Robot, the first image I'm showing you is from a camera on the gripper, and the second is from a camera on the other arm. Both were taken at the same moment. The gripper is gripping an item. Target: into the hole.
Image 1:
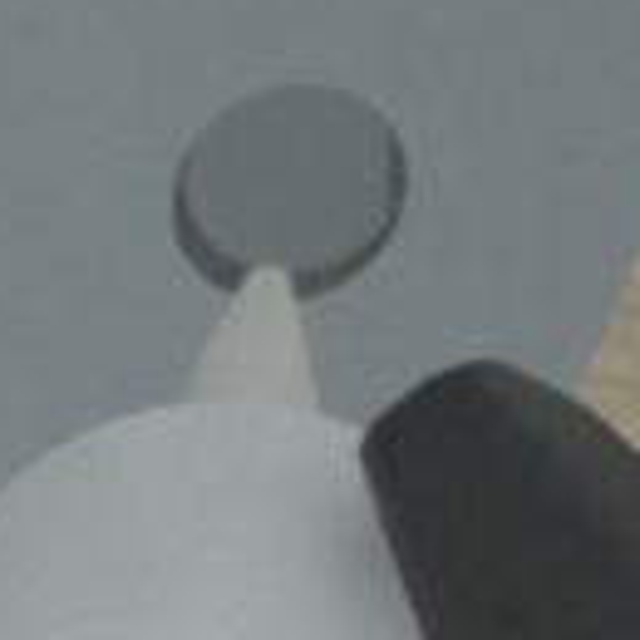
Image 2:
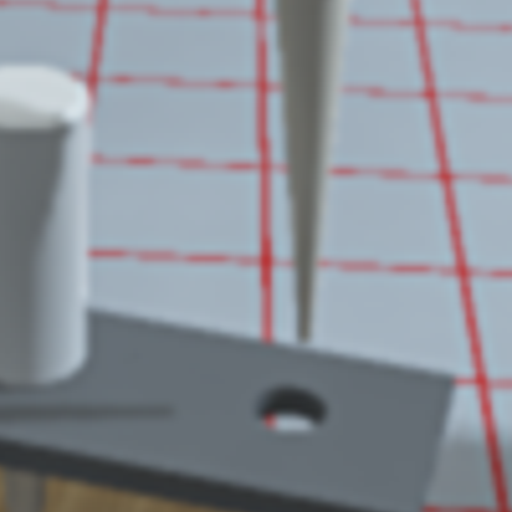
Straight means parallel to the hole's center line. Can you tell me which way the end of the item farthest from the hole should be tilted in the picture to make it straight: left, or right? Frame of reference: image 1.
Left
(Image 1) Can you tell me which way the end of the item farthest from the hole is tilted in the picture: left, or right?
Right
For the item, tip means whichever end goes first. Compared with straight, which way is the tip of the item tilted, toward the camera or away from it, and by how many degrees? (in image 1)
Away from the camera, 5°
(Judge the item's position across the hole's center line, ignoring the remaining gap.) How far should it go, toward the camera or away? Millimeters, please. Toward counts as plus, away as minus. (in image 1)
+1.0 mm
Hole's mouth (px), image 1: [287, 195]
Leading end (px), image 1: [266, 287]
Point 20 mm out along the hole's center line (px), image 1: [228, 339]
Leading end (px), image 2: [305, 340]
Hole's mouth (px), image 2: [290, 408]
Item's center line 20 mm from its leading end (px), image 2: [308, 186]
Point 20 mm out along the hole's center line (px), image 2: [303, 266]
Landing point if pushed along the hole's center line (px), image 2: [298, 407]
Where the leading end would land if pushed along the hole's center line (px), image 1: [292, 221]
